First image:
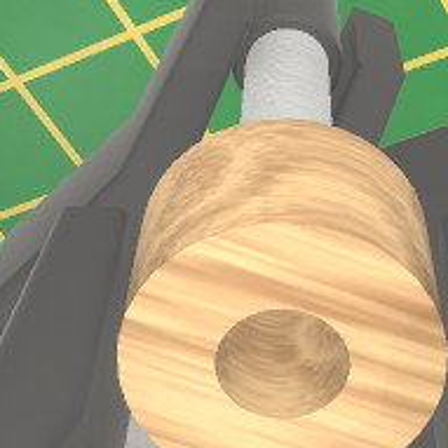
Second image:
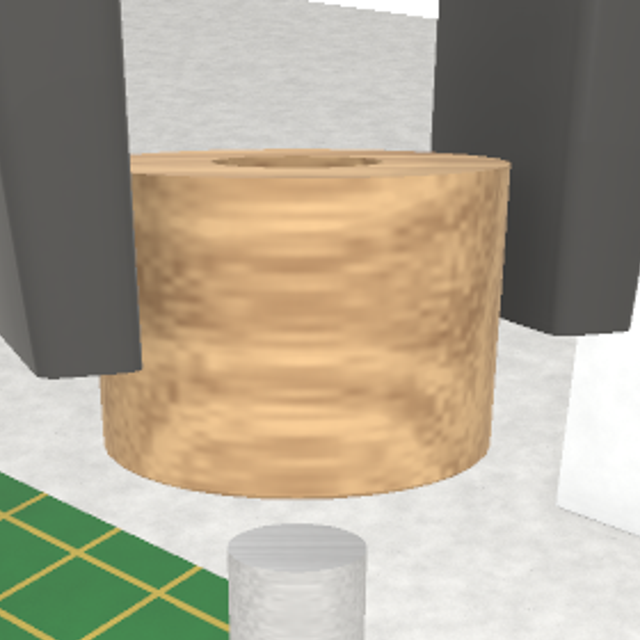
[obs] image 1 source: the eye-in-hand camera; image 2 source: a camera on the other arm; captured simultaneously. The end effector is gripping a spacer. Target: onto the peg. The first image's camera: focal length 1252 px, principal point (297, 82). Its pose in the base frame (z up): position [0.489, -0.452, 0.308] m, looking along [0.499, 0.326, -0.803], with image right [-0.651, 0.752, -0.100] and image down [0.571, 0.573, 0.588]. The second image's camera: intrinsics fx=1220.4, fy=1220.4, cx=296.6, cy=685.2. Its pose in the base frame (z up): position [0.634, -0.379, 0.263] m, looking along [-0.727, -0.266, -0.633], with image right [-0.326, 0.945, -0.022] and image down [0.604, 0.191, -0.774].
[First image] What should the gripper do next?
It's lined up and straight, so slide it straight on.
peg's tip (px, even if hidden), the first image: (284, 201)
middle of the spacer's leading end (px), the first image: (284, 244)
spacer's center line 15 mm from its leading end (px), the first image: (282, 339)
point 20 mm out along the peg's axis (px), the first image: (283, 318)
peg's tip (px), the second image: (297, 546)
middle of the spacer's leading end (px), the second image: (297, 440)
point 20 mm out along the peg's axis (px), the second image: (297, 266)
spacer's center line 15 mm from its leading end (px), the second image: (297, 218)
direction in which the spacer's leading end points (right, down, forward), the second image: [0.00, 0.89, 0.45]
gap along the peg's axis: 8 mm
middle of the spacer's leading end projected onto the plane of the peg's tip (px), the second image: (297, 546)
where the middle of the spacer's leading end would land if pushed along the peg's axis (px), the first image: (284, 201)
